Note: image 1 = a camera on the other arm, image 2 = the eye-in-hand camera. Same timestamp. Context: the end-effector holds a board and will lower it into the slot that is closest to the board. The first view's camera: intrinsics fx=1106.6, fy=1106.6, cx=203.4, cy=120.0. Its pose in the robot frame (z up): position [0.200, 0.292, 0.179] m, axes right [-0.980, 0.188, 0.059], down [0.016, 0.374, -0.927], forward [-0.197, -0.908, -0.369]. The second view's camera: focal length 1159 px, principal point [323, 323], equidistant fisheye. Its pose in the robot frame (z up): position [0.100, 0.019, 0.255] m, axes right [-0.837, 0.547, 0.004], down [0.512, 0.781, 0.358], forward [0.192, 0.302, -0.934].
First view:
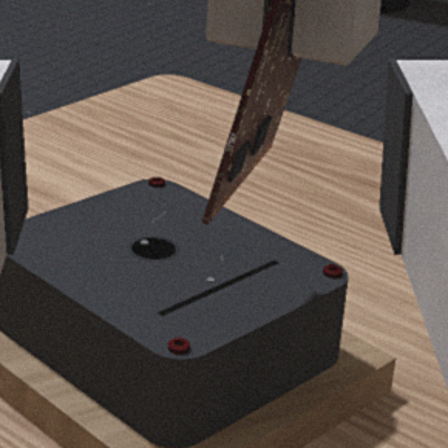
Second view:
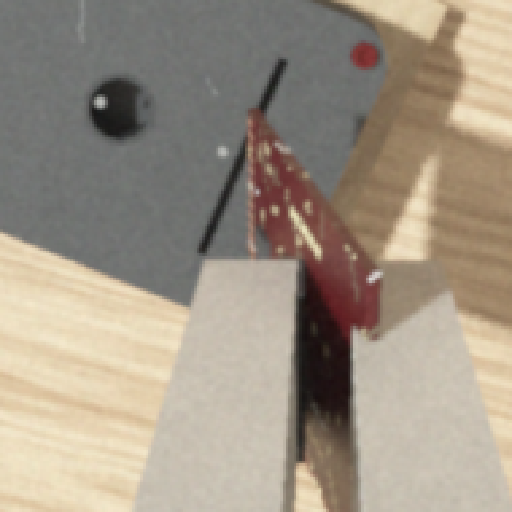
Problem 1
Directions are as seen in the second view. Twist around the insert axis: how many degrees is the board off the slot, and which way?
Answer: 23°, counterclockwise
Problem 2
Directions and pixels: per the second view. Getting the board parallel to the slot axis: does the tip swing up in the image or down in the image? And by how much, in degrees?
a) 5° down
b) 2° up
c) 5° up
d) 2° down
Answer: a
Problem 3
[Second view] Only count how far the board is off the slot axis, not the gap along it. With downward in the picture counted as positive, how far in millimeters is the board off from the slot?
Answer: +5 mm
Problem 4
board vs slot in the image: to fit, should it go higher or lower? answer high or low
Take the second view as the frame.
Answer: high
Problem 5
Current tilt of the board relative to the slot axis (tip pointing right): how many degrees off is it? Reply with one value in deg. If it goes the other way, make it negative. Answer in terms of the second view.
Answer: -14
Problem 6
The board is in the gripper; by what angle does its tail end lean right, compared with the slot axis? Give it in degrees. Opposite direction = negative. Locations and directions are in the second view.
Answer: 14
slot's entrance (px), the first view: [221, 286]
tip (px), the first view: [238, 182]
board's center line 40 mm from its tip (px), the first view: [286, 38]
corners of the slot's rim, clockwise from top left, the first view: [156, 312], [274, 259], [279, 262], [162, 316]
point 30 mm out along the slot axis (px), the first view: [229, 179]
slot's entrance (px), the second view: [241, 158]
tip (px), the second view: [253, 228]
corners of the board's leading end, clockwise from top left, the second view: [247, 109], [257, 108], [260, 337], [251, 338]
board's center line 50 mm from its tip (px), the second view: [327, 362]
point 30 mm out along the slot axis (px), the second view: [229, 198]
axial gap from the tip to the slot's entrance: 32 mm
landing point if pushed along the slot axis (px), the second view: [262, 182]
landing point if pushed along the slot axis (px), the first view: [229, 299]
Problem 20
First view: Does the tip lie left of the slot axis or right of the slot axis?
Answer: right
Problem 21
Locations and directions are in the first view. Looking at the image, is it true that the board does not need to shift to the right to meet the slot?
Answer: Yes
